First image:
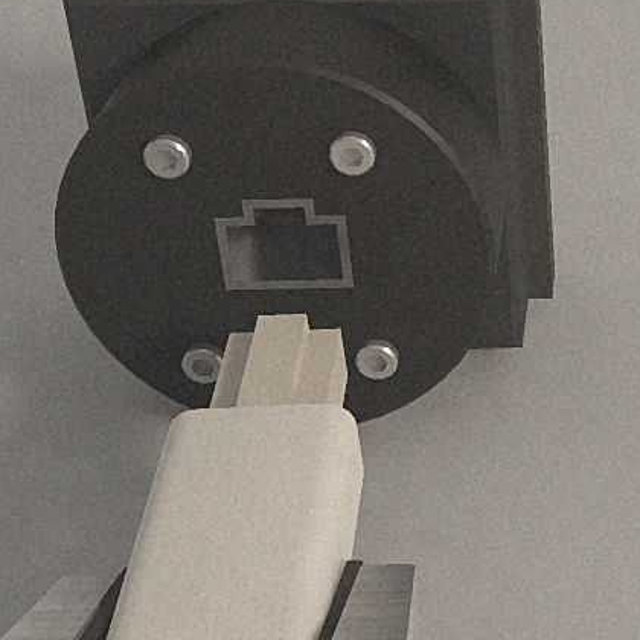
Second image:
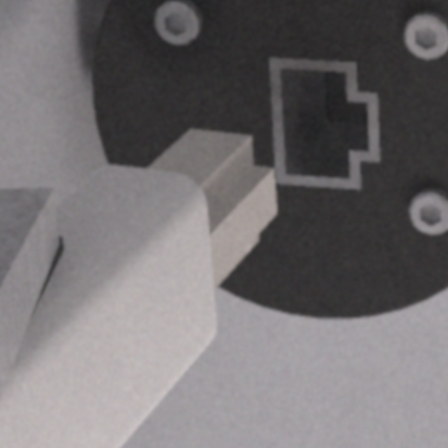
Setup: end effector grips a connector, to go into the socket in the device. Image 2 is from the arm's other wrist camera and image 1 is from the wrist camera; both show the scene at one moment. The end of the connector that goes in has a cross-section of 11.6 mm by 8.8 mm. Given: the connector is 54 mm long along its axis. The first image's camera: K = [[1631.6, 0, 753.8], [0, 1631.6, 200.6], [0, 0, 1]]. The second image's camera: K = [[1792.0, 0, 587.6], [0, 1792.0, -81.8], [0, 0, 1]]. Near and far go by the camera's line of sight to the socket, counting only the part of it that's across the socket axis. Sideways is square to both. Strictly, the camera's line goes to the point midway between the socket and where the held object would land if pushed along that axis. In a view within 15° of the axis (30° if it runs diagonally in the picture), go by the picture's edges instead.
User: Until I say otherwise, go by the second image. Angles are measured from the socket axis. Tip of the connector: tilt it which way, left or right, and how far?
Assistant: 6° to the left
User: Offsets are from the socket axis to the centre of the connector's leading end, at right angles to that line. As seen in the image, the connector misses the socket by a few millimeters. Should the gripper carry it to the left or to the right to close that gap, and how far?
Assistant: To the right, 5.8 mm
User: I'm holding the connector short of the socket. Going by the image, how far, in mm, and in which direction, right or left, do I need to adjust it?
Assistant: 5.8 mm, right
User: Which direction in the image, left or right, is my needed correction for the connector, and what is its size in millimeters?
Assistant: Right, 5.8 mm
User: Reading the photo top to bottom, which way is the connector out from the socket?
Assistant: Toward the bottom
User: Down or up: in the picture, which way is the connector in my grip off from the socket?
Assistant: down
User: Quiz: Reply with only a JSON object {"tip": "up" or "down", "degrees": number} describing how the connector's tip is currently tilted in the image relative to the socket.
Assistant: {"tip": "up", "degrees": 2}
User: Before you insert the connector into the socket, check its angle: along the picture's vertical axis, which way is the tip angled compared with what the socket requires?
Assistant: Up
